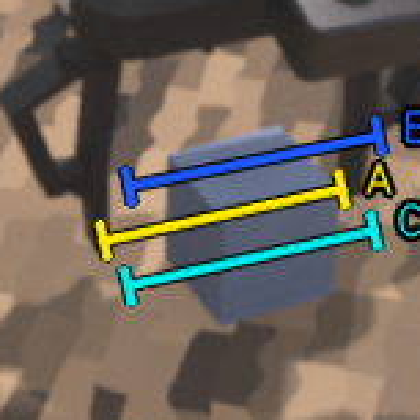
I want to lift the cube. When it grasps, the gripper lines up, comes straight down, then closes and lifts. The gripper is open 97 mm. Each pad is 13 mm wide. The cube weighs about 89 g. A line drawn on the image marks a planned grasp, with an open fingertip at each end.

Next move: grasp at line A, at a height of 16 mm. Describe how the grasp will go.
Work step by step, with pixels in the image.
Open fingertips: [103, 240] and [342, 189]
Way in: clear.
The fingers overlap it by 31 mm from their tips.
Width at the pads: 46 mm
Once gripped, the pads press on it head-on.
Weight: about 89 g
Center of mass: [250, 225], 21 mm horizontally from the middle of where it's gripped
The pads can hold that.
Answer: It's held firmly, and lifts cleanly.
